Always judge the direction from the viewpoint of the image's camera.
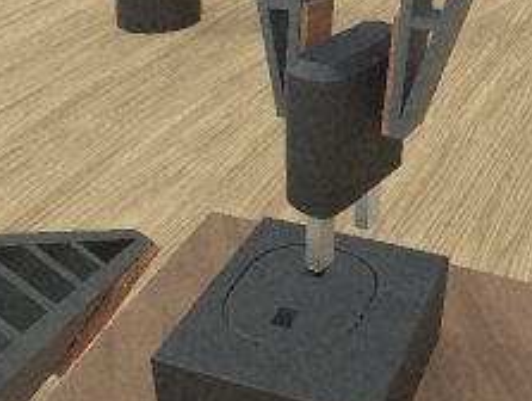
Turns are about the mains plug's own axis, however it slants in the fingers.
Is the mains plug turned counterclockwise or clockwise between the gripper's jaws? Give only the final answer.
clockwise
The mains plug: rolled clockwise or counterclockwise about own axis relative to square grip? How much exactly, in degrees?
clockwise, 12.8 deg
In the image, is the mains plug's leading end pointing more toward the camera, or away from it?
away
